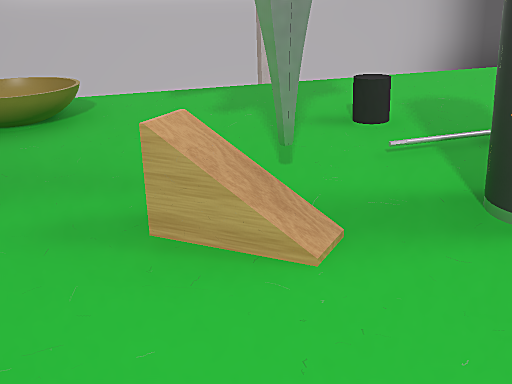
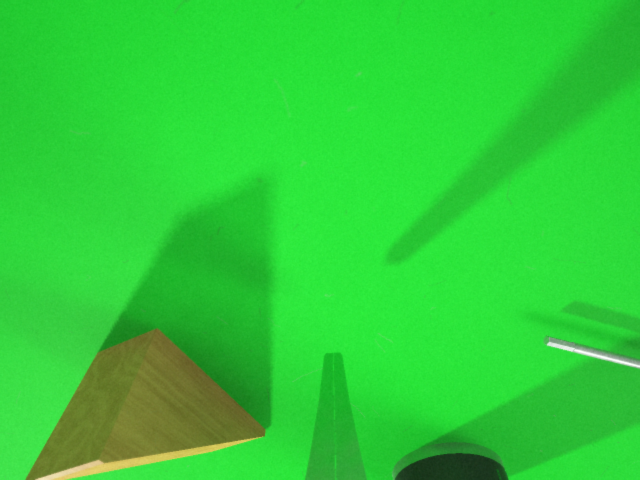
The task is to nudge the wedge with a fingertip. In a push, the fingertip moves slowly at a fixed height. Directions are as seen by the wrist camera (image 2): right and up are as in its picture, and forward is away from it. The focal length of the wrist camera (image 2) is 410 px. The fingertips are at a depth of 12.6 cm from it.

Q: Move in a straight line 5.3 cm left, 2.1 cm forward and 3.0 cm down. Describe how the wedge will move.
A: It slides, and turns clockwise by about 10° (seen from above).

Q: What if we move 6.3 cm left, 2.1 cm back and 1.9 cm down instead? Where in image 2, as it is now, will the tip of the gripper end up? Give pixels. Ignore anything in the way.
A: [89, 456]

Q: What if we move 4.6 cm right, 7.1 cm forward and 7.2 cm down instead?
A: [425, 465]
